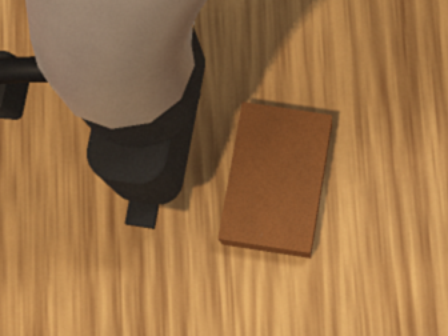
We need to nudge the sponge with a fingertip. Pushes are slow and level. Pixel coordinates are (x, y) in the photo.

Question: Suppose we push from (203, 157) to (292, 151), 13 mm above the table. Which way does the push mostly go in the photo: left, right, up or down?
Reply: right

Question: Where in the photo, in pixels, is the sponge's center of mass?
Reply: (276, 180)

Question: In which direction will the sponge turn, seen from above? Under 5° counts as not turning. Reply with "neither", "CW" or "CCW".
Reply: CW
